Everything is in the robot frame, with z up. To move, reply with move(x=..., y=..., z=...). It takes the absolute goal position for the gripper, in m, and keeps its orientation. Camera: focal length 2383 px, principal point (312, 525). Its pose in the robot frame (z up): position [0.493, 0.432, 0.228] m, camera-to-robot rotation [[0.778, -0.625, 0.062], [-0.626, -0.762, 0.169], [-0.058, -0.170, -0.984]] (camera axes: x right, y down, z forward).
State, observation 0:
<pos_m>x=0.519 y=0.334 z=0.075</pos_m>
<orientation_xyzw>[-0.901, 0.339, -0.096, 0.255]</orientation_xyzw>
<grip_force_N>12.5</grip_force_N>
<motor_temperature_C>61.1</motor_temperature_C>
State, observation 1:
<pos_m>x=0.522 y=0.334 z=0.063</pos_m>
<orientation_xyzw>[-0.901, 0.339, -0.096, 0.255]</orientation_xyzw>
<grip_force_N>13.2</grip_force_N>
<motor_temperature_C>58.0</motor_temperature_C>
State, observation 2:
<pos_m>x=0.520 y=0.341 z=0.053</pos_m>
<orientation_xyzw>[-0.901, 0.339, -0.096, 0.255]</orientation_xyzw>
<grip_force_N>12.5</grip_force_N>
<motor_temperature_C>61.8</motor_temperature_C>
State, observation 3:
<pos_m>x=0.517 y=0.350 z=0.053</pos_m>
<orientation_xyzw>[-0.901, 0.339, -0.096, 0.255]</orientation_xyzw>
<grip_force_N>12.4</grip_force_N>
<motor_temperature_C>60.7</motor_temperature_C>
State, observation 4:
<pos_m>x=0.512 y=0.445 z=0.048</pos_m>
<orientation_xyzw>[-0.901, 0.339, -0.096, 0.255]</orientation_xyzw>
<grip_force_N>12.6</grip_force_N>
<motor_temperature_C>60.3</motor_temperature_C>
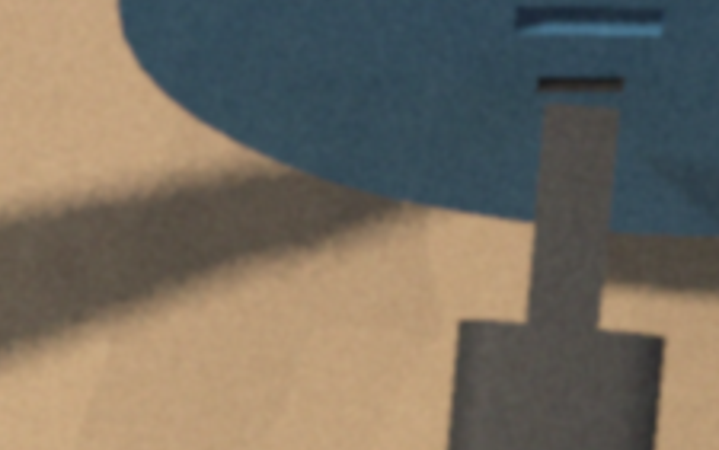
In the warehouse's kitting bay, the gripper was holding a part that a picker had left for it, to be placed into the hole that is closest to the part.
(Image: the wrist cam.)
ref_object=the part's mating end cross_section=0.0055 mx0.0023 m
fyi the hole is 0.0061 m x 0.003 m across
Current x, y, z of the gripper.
x=0.512 y=0.445 z=0.048
